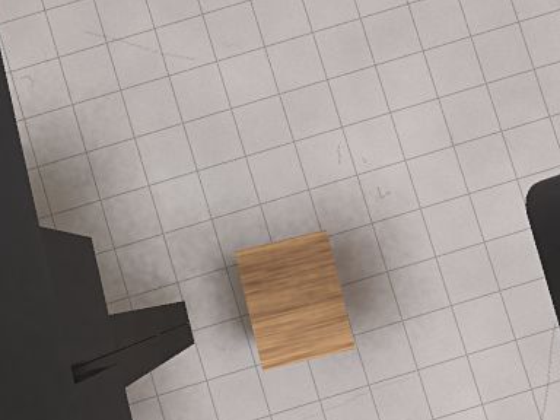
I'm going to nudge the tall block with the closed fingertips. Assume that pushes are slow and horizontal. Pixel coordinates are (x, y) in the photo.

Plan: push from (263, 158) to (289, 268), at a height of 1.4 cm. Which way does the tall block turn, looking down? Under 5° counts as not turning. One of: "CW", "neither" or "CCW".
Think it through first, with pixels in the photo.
In the photo, it goes mostly down.
The center of mass is at (294, 296).
The push's line passes through the center of mass.
Pushing down, through the center of mass, slides it with almost no turn.
Answer: neither
